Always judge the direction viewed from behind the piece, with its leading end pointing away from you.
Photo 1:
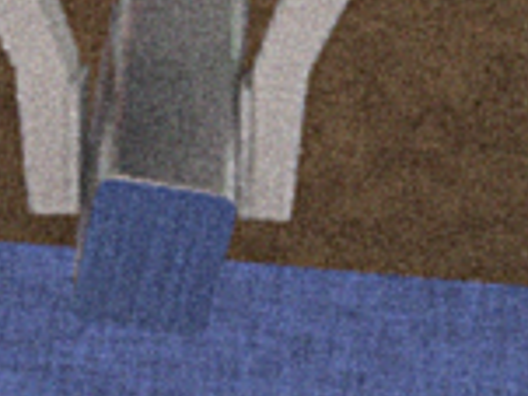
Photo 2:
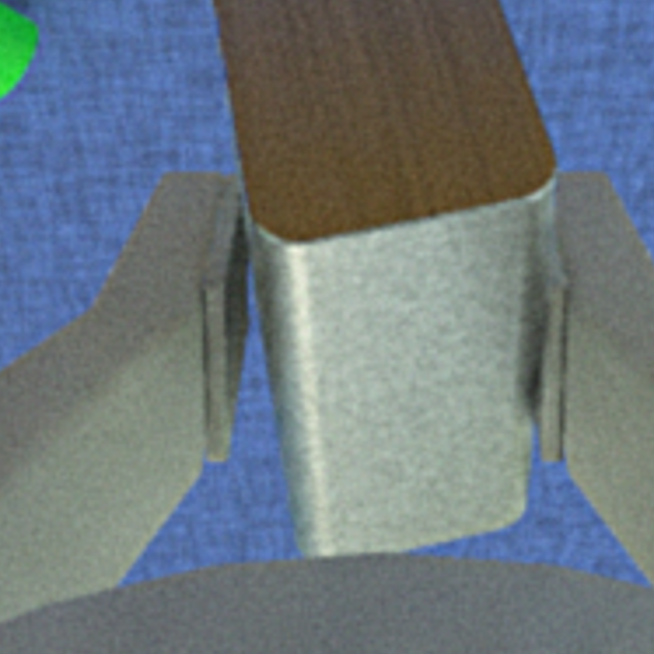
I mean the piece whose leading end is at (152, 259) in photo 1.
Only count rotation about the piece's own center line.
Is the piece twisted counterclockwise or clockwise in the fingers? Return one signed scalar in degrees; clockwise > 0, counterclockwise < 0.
-12

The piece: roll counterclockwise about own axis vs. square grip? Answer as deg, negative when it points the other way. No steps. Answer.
12
